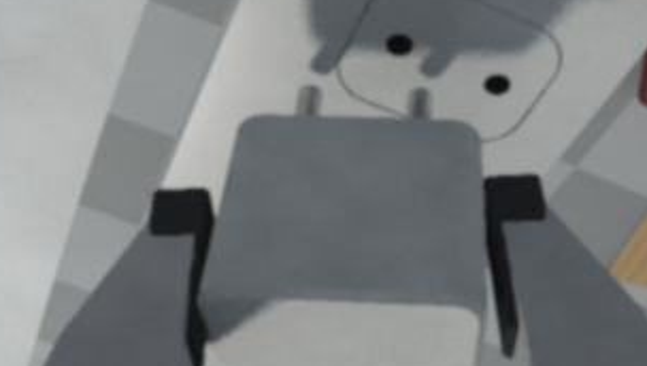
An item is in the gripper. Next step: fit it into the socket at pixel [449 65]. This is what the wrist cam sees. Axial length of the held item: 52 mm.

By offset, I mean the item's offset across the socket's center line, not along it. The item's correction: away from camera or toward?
Toward the camera.
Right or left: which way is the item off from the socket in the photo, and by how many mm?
Left, 14.3 mm
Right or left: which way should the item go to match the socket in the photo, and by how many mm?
Right, 14.3 mm
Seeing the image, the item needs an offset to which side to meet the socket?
The right
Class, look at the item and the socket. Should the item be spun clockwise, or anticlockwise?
clockwise
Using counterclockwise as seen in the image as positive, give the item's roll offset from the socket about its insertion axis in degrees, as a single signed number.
25
